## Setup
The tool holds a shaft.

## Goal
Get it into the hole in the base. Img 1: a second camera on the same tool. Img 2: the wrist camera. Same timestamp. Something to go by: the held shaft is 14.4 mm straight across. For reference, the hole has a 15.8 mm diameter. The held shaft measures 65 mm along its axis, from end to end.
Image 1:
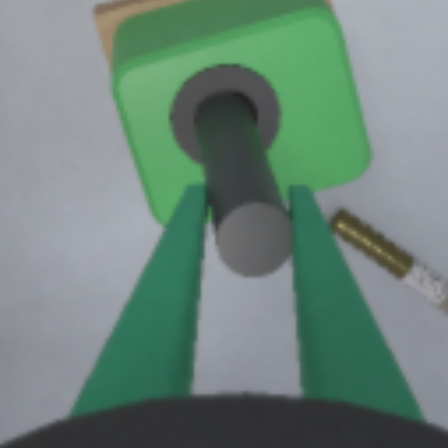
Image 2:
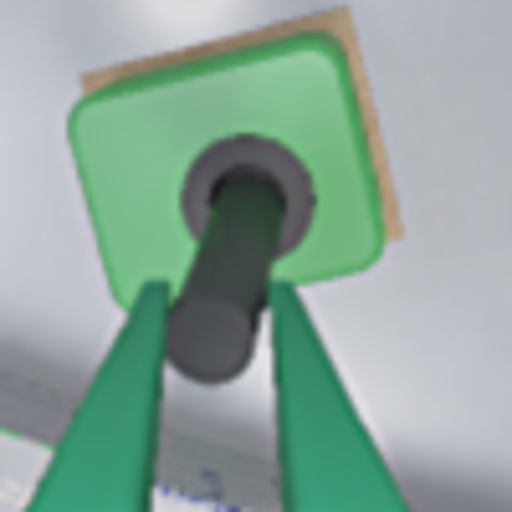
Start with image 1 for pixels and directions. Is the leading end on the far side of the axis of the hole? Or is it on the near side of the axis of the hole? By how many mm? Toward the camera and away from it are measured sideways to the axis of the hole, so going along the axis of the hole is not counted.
1 mm to the near side
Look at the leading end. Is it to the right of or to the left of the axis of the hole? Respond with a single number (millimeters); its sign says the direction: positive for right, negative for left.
-1
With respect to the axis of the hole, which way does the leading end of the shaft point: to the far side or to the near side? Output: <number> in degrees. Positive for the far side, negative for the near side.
5
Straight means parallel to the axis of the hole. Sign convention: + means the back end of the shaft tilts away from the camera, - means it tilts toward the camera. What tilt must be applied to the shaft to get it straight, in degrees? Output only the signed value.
+5
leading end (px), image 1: (223, 121)
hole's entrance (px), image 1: (226, 118)
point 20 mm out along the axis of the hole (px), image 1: (234, 155)
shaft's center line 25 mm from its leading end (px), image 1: (233, 159)
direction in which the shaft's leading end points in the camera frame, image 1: [-0.10, -0.21, 0.97]
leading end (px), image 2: (249, 209)
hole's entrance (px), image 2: (247, 202)
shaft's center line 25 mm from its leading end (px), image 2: (236, 251)
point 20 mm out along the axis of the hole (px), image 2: (236, 224)
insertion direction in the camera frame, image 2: [0.13, -0.09, 0.99]
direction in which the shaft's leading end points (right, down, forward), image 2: [0.13, -0.18, 0.97]
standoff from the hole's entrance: 3 mm
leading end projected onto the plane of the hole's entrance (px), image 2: (251, 206)
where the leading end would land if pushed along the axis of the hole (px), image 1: (222, 116)
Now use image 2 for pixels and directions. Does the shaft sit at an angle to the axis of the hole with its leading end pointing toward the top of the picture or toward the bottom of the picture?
up
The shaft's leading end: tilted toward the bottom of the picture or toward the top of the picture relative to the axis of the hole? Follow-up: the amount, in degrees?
6 deg up
